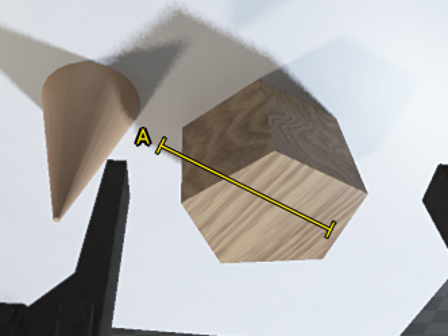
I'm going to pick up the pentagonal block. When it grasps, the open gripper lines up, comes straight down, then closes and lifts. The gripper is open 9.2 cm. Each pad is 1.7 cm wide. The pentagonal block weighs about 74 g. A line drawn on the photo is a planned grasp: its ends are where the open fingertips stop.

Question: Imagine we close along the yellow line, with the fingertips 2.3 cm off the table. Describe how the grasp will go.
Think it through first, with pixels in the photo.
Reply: Open fingertips: (160, 145) and (330, 229)
Way in: clear.
The fingers overlap it by 1.7 cm from their tips.
Width at the pads: 6.7 cm
Once gripped, the pads press on it head-on.
Weight: about 74 g
Center of mass: (265, 175), 0.8 cm horizontally from the middle of where it's gripped
The pads can hold that.
Answer: It's held firmly, and lifts cleanly.
